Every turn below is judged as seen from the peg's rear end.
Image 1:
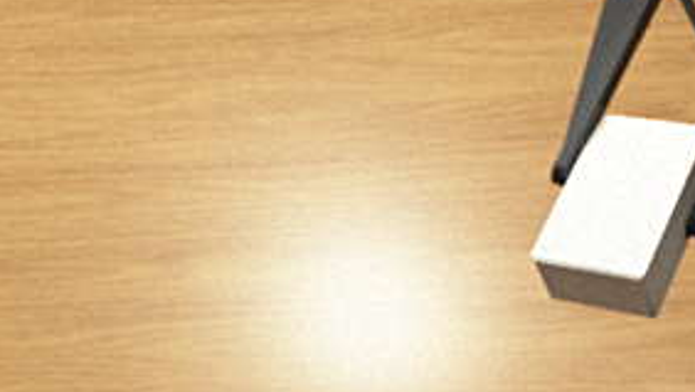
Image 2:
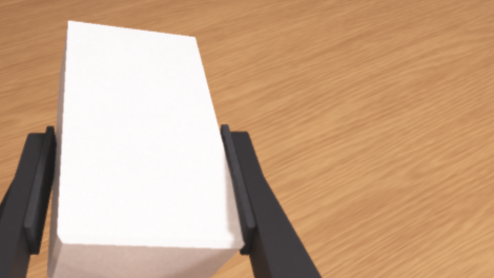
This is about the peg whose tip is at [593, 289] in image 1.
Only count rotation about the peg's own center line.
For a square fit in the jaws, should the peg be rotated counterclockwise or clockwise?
Counterclockwise
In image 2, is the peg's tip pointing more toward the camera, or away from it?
Away
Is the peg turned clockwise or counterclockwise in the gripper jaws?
Clockwise
